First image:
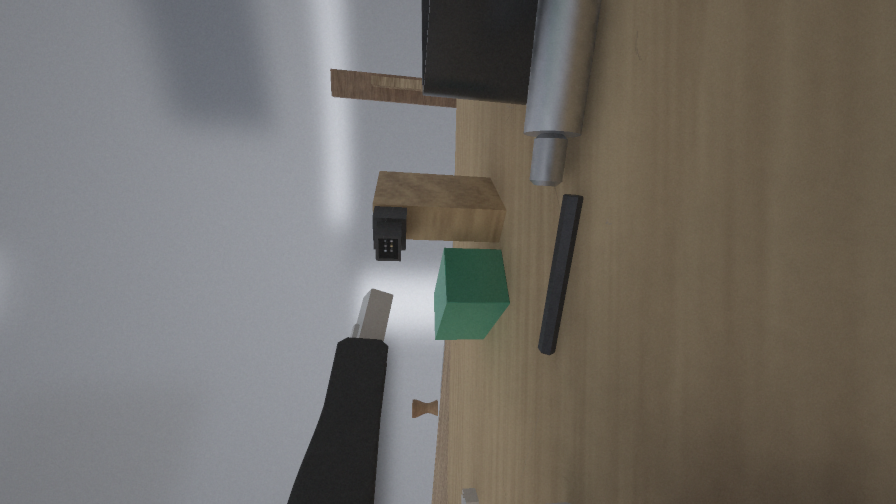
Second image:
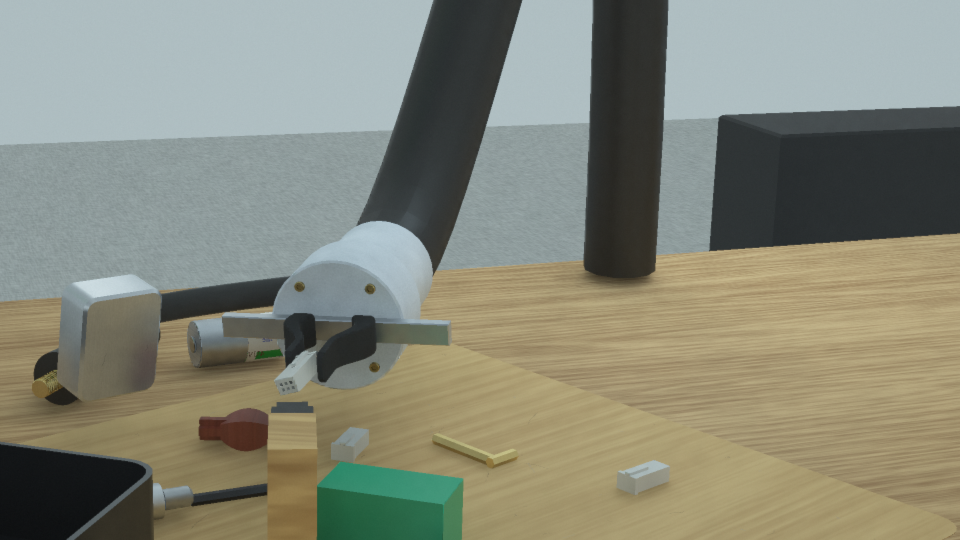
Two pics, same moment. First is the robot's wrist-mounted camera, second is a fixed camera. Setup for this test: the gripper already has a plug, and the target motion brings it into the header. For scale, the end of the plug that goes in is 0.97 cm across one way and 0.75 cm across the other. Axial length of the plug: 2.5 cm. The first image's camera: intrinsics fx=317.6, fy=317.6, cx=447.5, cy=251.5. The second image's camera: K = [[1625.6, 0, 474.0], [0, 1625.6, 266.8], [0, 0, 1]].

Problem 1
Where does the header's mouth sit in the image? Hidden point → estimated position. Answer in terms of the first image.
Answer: x=388, y=248
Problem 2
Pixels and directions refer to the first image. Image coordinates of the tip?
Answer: x=378, y=295
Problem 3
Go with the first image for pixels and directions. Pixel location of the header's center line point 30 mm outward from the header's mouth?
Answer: x=383, y=299
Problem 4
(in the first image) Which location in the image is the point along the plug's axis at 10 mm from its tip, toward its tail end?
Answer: x=371, y=324
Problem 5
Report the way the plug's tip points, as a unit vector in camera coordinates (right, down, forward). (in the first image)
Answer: [0.11, -0.86, 0.50]
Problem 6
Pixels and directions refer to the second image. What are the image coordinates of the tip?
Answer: x=286, y=386
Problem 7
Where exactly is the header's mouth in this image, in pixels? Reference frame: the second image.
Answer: x=292, y=413
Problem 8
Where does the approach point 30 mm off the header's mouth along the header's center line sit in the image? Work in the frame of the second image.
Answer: x=292, y=389
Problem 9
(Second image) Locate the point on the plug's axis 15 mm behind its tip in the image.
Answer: x=300, y=370
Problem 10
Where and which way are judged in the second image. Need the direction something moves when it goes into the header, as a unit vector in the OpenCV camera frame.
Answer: [0.11, 0.26, -0.96]
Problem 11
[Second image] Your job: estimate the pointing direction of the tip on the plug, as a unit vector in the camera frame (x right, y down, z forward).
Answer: [-0.32, 0.38, -0.87]
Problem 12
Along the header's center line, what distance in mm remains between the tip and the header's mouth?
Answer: 30.4 mm
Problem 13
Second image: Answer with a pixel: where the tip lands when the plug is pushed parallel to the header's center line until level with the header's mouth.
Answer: x=286, y=410
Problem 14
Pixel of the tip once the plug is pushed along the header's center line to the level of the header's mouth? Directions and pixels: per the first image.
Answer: x=384, y=243
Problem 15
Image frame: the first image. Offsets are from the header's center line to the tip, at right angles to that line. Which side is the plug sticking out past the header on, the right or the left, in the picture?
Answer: left
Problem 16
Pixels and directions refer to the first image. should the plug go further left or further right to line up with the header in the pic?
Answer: further right
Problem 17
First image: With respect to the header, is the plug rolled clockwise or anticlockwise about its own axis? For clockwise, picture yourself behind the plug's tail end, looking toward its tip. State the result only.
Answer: clockwise
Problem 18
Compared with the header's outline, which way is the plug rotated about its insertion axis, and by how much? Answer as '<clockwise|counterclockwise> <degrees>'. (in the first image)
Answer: clockwise 23
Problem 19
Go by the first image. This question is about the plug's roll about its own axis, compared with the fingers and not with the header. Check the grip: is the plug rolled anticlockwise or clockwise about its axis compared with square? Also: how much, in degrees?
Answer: 19° clockwise
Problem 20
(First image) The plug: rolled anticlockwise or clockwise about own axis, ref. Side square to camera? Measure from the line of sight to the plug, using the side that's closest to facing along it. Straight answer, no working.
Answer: clockwise
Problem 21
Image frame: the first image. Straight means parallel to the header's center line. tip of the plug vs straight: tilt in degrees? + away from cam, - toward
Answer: -26°
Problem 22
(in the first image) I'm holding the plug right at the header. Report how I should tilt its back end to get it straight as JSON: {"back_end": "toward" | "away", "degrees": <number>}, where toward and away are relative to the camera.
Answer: {"back_end": "toward", "degrees": 26}
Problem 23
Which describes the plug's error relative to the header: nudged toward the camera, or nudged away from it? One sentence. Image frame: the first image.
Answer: It's nudged toward the camera.
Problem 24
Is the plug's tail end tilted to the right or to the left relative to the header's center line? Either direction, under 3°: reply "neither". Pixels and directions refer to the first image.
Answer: left
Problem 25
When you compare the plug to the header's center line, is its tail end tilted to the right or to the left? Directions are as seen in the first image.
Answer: left
